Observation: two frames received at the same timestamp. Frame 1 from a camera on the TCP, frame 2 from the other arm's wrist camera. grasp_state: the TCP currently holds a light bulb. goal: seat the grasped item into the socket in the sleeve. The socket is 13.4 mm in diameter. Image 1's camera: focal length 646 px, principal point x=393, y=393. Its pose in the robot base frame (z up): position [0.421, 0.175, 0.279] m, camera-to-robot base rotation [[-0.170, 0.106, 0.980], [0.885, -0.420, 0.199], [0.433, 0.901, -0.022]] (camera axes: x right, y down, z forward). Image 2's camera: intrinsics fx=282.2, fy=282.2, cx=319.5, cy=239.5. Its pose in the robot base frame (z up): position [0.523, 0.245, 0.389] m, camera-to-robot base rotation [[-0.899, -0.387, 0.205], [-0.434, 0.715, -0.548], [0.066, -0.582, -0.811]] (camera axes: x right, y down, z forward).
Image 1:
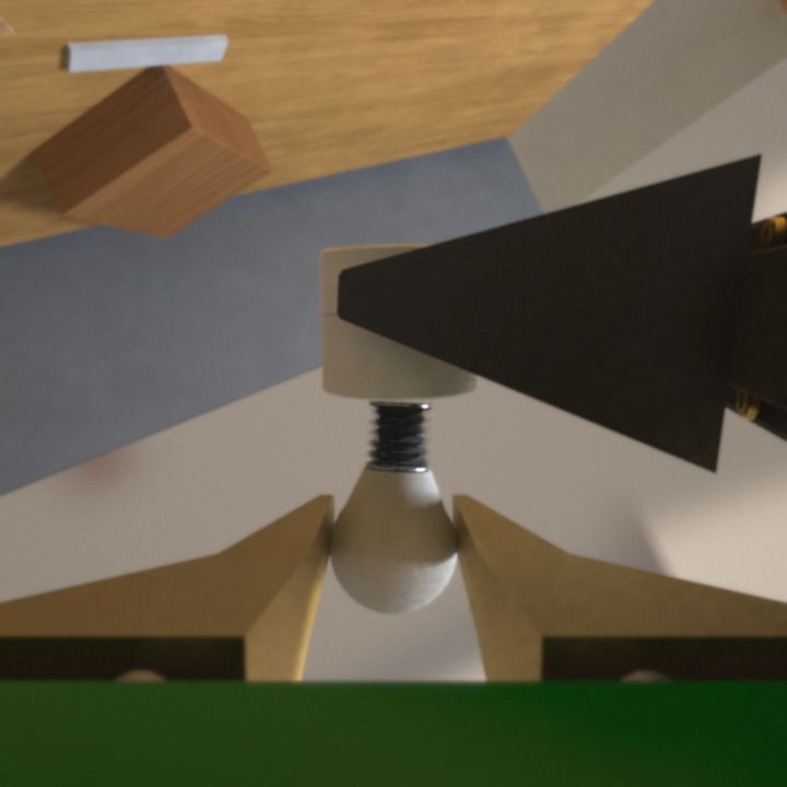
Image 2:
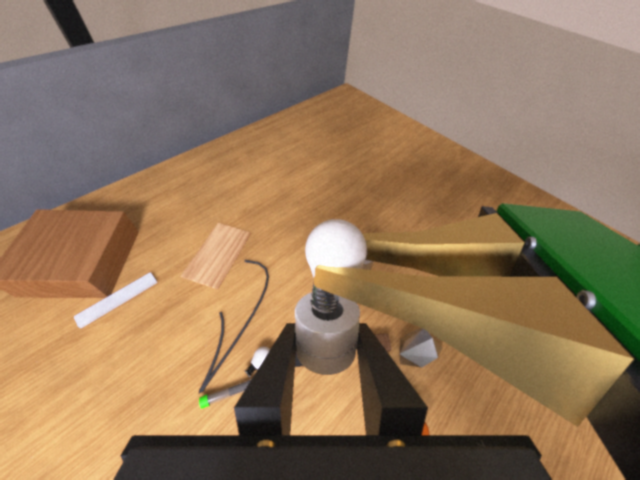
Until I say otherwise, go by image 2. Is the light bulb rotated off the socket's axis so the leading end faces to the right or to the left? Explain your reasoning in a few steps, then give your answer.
Leading end at x=323, y=303
30 mm back along its center line: x=338, y=240
If it were straight, that would be at x=325, y=240
The difference has a component of 12.9 px to the right
At about 2.72 px/mm, that's 12.9 / 2.72 = 4.7 mm
Its tail end leans asin(4.7 / 30) = 9° that way, so its leading end points to the left
Answer: left
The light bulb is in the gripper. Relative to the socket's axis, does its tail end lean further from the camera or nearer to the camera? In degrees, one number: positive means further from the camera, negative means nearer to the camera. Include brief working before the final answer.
If it were straight, the light bulb would be seen about 50° from end-on
It's seen about 52° from end-on
Its tail end leans 52 - 50 = 2° further from the camera, so its leading end points nearer to the camera
Answer: 2
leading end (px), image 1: x=400, y=402
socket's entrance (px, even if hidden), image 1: x=400, y=389
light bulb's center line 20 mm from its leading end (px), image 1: x=395, y=513
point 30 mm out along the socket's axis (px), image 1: x=401, y=551
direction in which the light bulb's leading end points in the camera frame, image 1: [0.05, -1.00, 0.02]
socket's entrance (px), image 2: x=327, y=309
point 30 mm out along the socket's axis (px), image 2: x=329, y=246
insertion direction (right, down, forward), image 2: [-0.01, 0.88, 0.47]
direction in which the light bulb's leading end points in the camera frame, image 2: [-0.17, 0.88, 0.44]
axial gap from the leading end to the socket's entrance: 2.6 mm
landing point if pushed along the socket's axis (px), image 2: x=323, y=308
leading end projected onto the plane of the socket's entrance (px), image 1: x=400, y=387
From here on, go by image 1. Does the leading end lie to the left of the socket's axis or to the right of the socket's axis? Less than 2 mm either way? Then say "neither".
neither
